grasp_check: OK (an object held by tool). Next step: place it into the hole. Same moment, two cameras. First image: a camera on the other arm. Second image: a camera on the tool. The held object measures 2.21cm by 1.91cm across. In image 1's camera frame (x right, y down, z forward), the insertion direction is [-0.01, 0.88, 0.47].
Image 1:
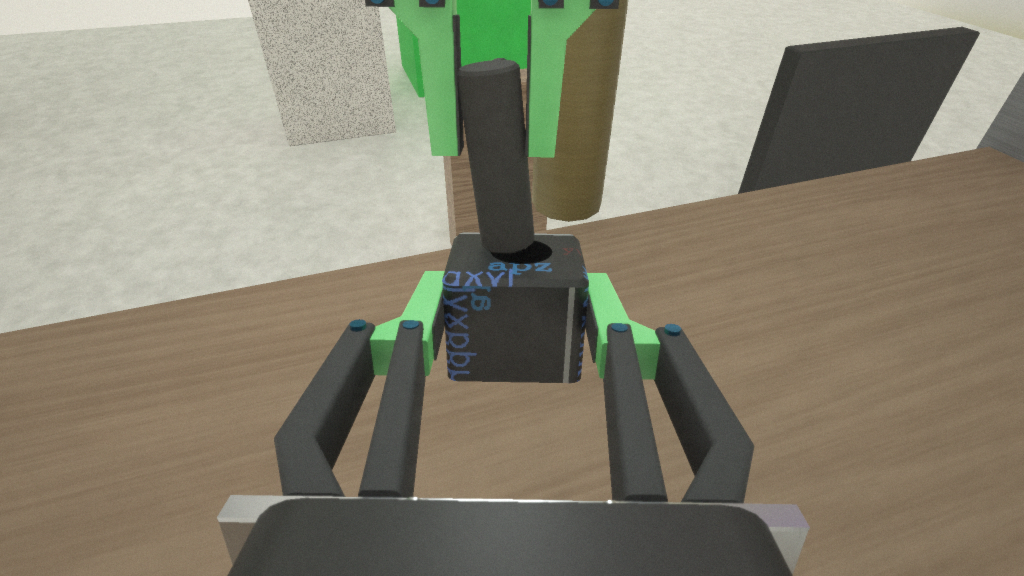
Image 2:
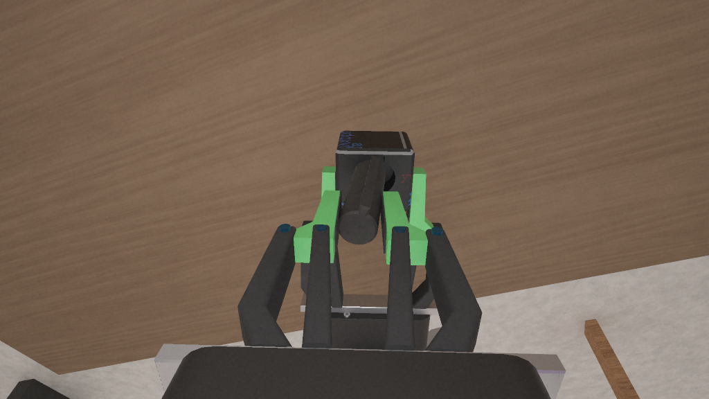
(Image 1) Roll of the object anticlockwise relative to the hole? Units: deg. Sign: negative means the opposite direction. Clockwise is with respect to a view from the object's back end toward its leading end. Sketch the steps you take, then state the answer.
Across its leading end, its midline runs from [486, 241] to [530, 243]
Matched to the hole, that would run from [484, 244] to [531, 240]
So it's rolled about 16° clockwise
Final answer: -16
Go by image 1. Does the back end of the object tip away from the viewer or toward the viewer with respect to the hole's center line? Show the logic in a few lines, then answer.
If it were straight, the object would be seen about 67° from end-on
It's seen about 63° from end-on
Its back end leans 67 - 63 = 4° toward the viewer, so its leading end points away from the viewer
Final answer: toward
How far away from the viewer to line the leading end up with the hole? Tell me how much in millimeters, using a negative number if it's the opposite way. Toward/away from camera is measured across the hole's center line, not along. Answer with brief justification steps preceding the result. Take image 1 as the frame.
Image 1: leading end at [508, 242], hole at [521, 251]
Image 2: leading end at [369, 174], hole at [377, 178]
Let g be the gap along the axis, d the offset away from image 1's camera, and s the offset to the right in image 1
s ≈ -4.7 mm
In image 1 it looks 3.0 mm out along the axis: 0.91 g + 0.4 d + 0.01 s = 3.0
In image 2 it looks -2.9 mm out along the axis: 0.38 g - 0.92 d + 0.1 s = -2.9
Solving: g = 1.9 mm, d = 3.4 mm
Final answer: -3.4
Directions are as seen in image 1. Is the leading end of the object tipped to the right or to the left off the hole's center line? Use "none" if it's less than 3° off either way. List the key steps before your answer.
Leading end at [508, 242]
50 mm back along its center line: [491, 97]
If it were straight, that would be at [509, 94]
The difference has a component of 17.6 px to the left
At about 3.23 px/mm, that's 17.6 / 3.23 = 5.4 mm
Its back end leans asin(5.4 / 50) = 6° that way, so its leading end points to the right
Final answer: right
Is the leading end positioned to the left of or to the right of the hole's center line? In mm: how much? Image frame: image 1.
left, 4.7 mm
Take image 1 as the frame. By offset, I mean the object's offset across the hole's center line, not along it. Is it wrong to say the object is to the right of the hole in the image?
Yes
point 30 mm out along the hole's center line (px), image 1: [523, 166]
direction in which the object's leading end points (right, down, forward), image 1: [0.10, 0.84, 0.53]
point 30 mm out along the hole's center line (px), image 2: [379, 199]
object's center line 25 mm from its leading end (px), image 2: [365, 194]
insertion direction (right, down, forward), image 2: [0.02, -0.43, 0.90]
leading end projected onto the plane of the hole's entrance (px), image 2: [369, 172]
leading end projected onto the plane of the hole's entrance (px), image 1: [508, 247]
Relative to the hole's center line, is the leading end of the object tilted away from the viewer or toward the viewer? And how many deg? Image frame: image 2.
toward, 4°
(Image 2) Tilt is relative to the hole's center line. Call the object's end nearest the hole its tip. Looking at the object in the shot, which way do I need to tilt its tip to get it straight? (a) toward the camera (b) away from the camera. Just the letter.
b
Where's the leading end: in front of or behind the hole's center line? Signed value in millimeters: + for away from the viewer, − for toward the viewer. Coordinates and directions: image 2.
-3.7
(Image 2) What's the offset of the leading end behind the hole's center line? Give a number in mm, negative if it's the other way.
-3.7
